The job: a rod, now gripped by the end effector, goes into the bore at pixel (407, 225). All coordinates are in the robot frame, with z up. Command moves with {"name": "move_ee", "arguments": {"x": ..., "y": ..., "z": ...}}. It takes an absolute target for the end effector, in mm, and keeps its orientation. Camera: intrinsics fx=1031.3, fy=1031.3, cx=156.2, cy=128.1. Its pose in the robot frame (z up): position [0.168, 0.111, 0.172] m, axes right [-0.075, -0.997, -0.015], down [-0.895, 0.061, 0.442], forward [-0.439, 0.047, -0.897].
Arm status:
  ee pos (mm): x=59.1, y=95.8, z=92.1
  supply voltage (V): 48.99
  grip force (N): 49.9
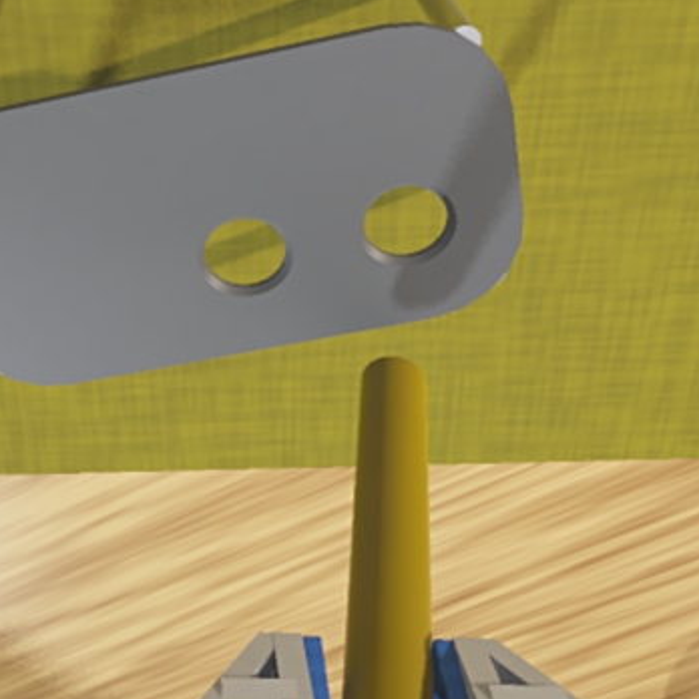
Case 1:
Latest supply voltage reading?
48.99 V

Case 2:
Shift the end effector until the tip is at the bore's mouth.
{"name": "move_ee", "arguments": {"x": 82.8, "y": 92.7, "z": 83.9}}
